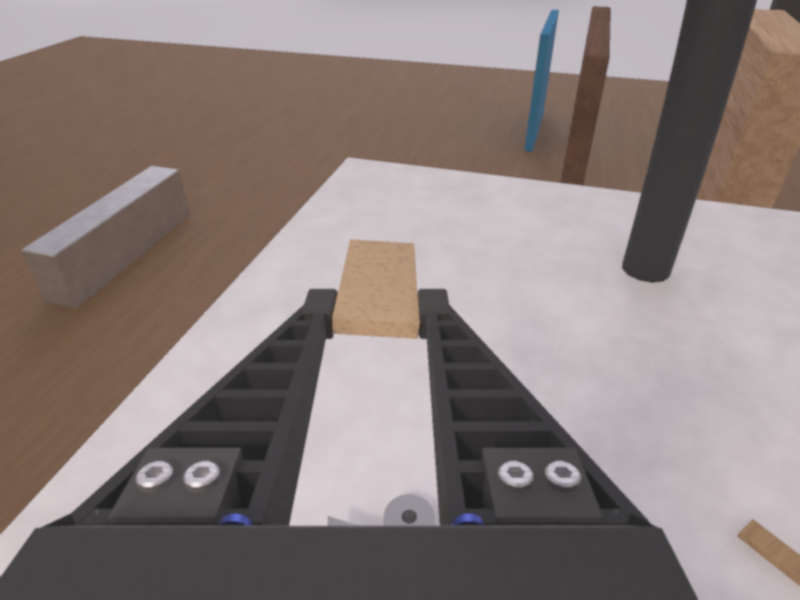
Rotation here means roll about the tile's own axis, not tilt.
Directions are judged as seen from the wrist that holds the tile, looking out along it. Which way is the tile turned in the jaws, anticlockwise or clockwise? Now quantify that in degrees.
Clockwise, 4°

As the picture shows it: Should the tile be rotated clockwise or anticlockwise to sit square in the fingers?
Anticlockwise
